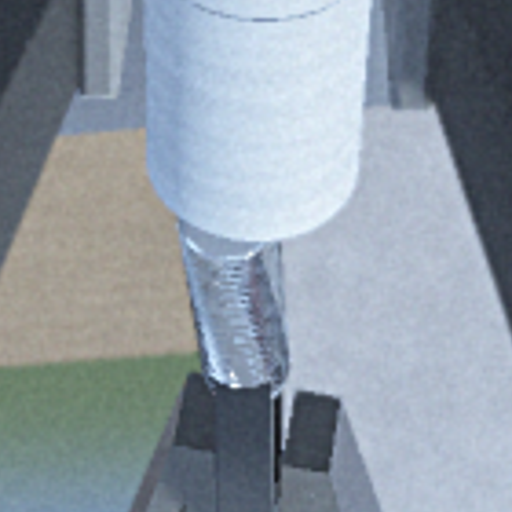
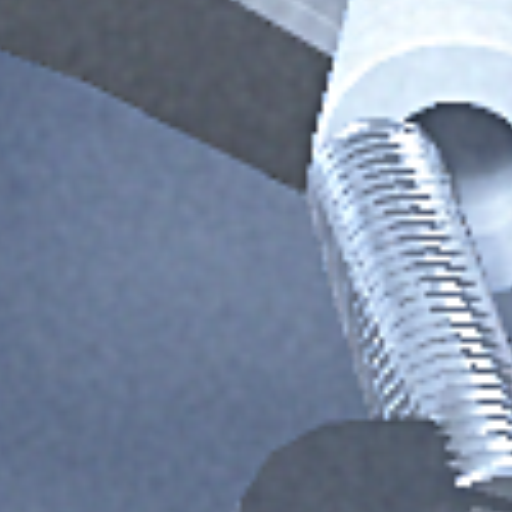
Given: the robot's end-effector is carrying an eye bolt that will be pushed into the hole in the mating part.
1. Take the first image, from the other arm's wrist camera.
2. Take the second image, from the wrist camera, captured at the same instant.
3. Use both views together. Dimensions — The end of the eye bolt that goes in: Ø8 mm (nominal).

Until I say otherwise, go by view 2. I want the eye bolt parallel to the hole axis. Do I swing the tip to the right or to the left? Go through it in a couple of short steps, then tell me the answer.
Tip at (373, 175)
20 mm back along its center line: (444, 392)
If it were straight, that would be at (331, 377)
The difference has a component of 113.7 px to the right
At about 20.17 px/mm, that's 113.7 / 20.17 = 5.6 mm
Its tail end leans asin(5.6 / 20) = 16° that way, so its tip points to the left
Answer: right
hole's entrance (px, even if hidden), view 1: (251, 160)
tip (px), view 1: (226, 212)
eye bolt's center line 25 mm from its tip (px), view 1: (242, 337)
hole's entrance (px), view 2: (457, 169)
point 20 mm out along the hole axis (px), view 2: (426, 369)
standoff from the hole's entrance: 1.2 mm
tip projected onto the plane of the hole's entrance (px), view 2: (375, 165)
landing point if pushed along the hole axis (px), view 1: (226, 201)
